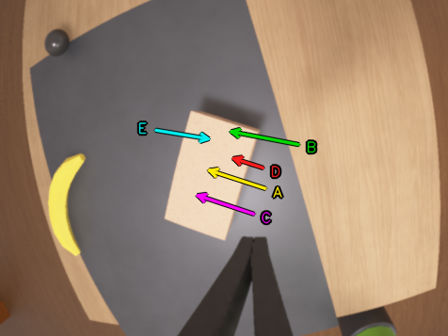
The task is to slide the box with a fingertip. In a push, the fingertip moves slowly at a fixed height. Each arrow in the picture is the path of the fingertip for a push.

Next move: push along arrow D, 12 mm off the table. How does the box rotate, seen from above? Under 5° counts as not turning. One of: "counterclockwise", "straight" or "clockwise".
counterclockwise
